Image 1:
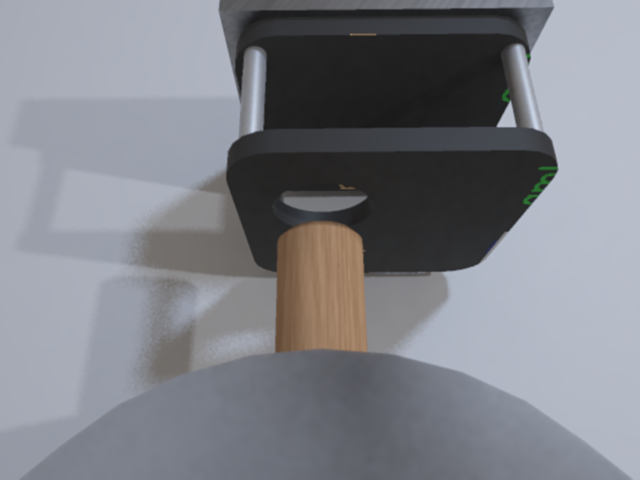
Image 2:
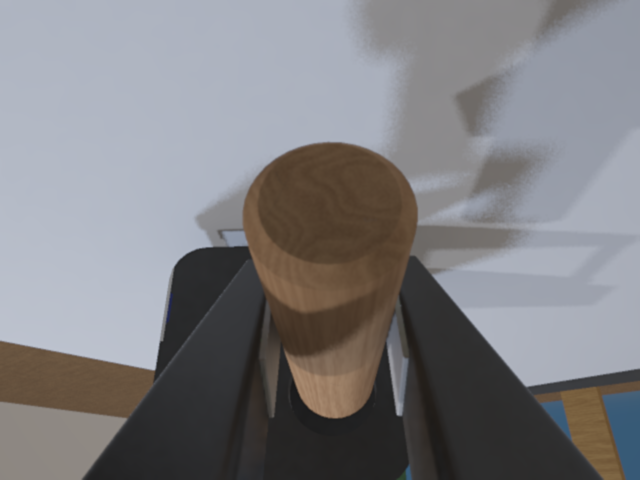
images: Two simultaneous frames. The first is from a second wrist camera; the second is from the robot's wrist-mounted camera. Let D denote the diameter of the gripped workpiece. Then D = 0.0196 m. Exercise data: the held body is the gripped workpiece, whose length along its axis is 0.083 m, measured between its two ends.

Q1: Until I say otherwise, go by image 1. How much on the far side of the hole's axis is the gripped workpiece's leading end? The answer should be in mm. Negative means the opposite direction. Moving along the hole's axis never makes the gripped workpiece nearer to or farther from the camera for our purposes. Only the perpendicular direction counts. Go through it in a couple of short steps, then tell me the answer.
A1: Tip at (319, 235), hole at (322, 209)
Gap along the axis ≈ 6.4 mm
Pushed straight in, it lands at (319, 211)
Its miss has a component of 2.0 px further from the camera
Scale that way ≈ 1.93 px/mm
Offset = 2.0 / 1.93 = 1.0 mm
Answer: +1.0

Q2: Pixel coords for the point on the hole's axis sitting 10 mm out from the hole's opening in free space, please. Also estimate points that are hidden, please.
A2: (323, 247)

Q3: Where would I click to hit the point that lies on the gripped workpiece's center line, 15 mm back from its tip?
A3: (320, 297)

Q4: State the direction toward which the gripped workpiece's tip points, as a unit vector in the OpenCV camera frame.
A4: [-0.01, -0.91, 0.40]

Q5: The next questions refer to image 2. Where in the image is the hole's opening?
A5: (332, 388)

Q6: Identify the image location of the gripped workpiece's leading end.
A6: (334, 379)

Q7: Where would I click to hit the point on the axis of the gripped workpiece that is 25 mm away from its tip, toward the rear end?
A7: (333, 352)

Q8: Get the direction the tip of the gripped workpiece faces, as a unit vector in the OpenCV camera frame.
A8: [0.03, 0.48, 0.87]

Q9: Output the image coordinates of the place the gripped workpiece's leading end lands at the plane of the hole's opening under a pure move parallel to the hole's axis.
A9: (334, 384)

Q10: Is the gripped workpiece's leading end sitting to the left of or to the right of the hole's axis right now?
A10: right

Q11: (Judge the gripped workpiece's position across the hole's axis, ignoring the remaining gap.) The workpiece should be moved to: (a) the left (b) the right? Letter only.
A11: a
